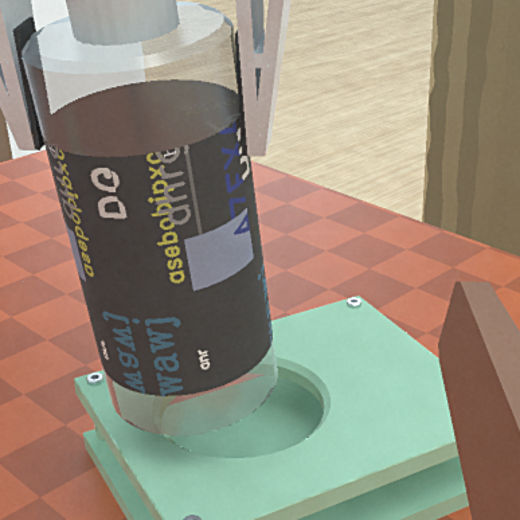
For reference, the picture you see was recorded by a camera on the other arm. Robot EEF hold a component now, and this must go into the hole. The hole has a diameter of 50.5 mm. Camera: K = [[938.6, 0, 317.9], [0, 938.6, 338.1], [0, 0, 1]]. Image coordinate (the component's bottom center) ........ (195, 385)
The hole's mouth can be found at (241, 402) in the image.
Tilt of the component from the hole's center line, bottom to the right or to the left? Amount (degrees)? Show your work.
Bottom at (195, 385)
50 mm back along its center line: (166, 235)
If it were straight, that would be at (181, 229)
The difference has a component of 14.7 px to the left
At about 3.83 px/mm, that's 14.7 / 3.83 = 3.8 mm
Its upper end leans asin(3.8 / 50) = 4° that way, so its bottom points to the right
So: 4° right

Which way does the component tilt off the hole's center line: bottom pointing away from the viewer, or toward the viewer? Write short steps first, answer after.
If it were straight, the component would be seen about 56° from end-on
It's seen about 54° from end-on
Its upper end leans 56 - 54 = 2° toward the viewer, so its bottom points away from the viewer
So: Away

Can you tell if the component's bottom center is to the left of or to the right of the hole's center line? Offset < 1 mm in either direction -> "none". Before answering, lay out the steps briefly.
Bottom at (195, 385), hole at (241, 402)
Gap along the axis ≈ 11.6 mm
Pushed straight in, it lands at (198, 417)
Its miss has a component of 44.4 px to the left
Scale that way ≈ 3.33 px/mm
Offset = 44.4 / 3.33 = 13.3 mm
So: Left

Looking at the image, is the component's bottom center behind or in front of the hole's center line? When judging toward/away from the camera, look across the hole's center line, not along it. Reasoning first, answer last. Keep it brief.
Bottom at (195, 385), hole at (241, 402)
Gap along the axis ≈ 11.6 mm
Pushed straight in, it lands at (198, 417)
Its miss has a component of 12.0 px toward the viewer
Scale that way ≈ 1.93 px/mm
Offset = 12.0 / 1.93 = 6.2 mm
So: In front
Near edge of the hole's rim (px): (247, 453)
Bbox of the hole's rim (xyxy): [158, 358, 323, 453]
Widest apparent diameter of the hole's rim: 165 px
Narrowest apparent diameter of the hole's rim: 95 px
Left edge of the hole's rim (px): (158, 409)
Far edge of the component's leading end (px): (193, 343)
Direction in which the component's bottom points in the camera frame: [0.08, 0.82, 0.57]
